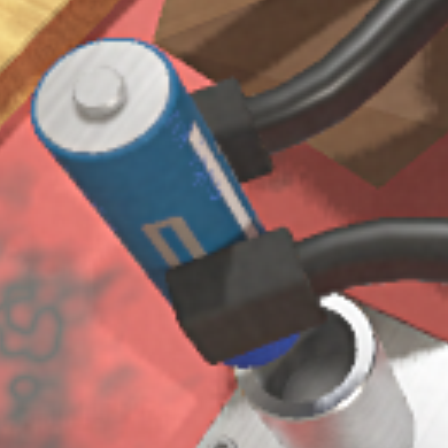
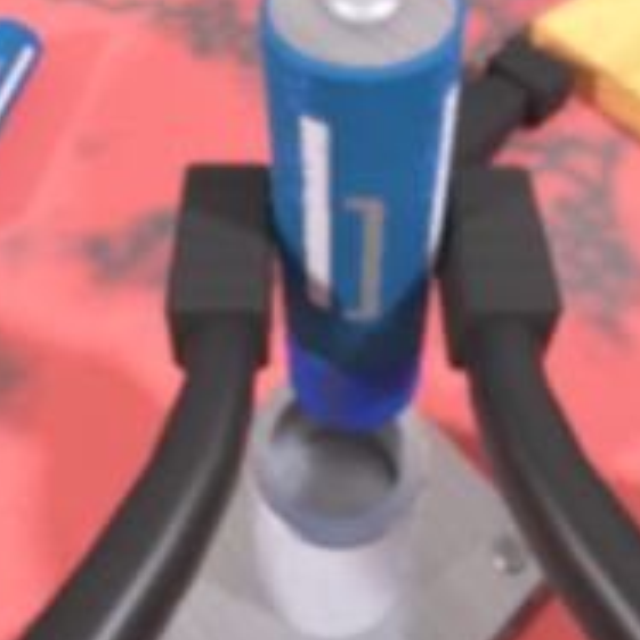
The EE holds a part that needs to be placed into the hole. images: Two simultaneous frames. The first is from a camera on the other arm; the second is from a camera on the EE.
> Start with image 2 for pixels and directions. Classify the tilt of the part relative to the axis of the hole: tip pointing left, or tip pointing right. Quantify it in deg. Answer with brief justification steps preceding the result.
Tip at (353, 364)
30 mm back along its center line: (358, 186)
If it were straight, that would be at (366, 186)
The difference has a component of 8.2 px left
At about 12.01 px/mm, that's 8.2 / 12.01 = 0.7 mm
Its upper end leans asin(0.7 / 30) = 1° that way, so its tip points right
Final answer: right, 1°

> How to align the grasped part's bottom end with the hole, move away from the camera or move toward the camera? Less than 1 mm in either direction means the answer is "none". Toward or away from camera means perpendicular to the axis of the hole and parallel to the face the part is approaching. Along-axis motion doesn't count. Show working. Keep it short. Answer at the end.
Image 2: tip at (353, 364), hole at (337, 445)
Image 1: tip at (252, 319), hole at (304, 352)
Let g be the gap along the axis, d the offset away from image 2's camera, and s the offset to the right in image 2
s ≈ 1.3 mm
In image 2 it looks 7.8 mm out along the axis: 0.39 g + 0.92 d - 0.01 s = 7.8
In image 1 it looks -3.5 mm across the axis (right is positive): -0.96 d + 0.27 s = -3.5
Solving: g = 10.6 mm, d = 4.0 mm
Final answer: toward
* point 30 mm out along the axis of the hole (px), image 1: (239, 245)
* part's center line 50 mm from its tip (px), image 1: (102, 95)
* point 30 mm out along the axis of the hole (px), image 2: (344, 297)
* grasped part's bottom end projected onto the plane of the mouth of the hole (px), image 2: (350, 410)
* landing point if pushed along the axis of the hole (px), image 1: (274, 353)

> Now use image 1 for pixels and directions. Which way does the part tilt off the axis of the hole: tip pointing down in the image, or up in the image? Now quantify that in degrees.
up, 1°
